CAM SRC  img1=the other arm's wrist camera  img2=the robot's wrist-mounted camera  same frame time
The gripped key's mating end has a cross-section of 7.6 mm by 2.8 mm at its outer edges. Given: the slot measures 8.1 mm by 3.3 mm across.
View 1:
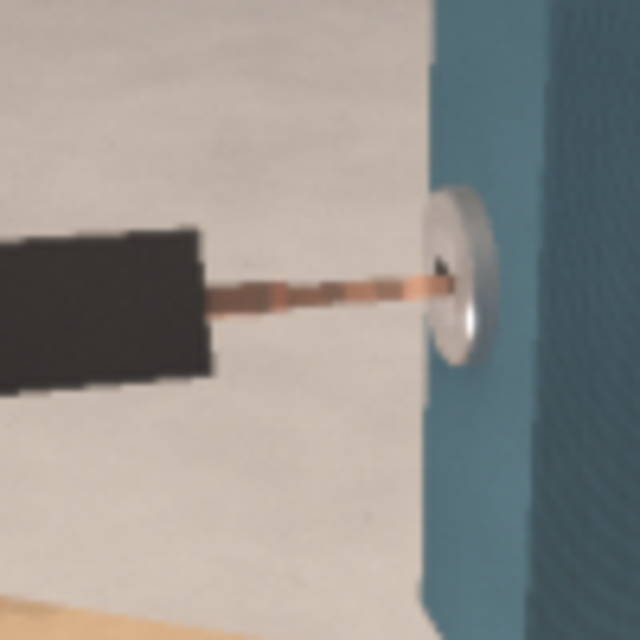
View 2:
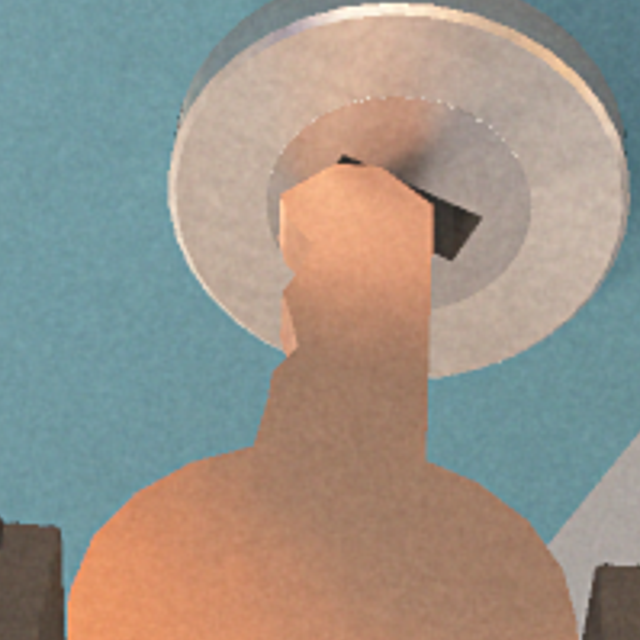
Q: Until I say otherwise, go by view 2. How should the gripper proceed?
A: Turn the gripped key 23.9° clockwise, as seen from its back end. Move the gripped key 2 mm right and 1 mm to the far side. Then slide it straight in.
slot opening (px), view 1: (445, 277)
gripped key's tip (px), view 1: (449, 285)
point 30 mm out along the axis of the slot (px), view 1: (216, 295)
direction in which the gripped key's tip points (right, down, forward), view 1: [0.90, -0.10, 0.43]
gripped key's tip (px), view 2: (357, 187)
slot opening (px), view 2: (398, 208)
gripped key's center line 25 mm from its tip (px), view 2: (330, 536)
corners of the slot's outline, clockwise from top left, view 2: (342, 153), (483, 216), (452, 261), (313, 199)
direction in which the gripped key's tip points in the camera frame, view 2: [0.03, -0.61, 0.79]
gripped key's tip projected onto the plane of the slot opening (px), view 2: (357, 185)
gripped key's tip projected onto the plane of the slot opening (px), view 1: (450, 285)
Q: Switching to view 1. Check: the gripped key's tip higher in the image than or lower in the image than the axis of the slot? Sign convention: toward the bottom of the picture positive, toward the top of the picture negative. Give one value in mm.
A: 1
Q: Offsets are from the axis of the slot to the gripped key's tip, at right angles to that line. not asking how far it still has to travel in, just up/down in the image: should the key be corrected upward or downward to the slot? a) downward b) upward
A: b
